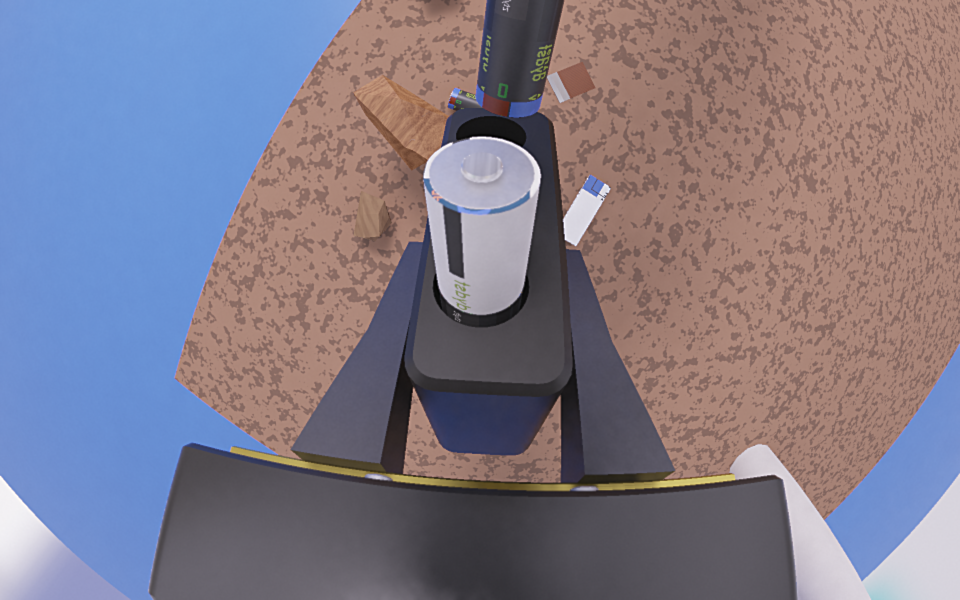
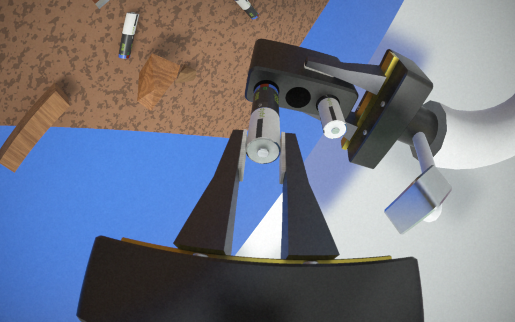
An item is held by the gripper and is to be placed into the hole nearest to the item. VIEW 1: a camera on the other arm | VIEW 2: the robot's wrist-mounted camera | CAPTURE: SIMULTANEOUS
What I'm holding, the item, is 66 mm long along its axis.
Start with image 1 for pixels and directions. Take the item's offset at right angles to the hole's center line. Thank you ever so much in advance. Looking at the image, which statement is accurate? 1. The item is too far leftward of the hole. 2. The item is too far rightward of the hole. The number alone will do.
2
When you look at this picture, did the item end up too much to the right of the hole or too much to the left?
right
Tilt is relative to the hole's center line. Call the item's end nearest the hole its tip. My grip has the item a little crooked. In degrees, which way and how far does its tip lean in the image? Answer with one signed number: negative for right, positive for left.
5°
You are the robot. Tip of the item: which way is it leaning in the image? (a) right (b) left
b
